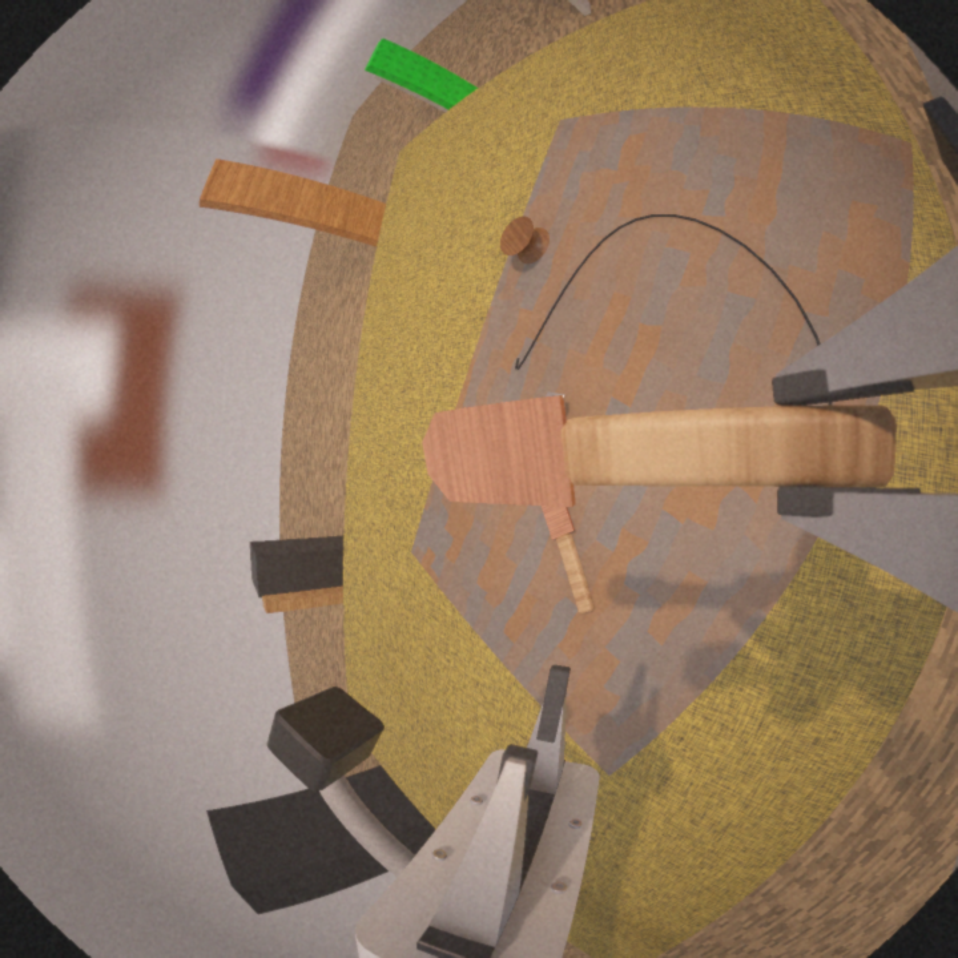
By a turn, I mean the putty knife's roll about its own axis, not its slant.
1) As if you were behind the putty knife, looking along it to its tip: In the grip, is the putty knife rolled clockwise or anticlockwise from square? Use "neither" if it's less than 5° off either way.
anticlockwise
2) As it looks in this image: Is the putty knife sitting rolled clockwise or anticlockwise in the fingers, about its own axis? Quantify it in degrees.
anticlockwise, 15°
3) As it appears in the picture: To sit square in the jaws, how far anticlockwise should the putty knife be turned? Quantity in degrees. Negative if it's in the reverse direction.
-15
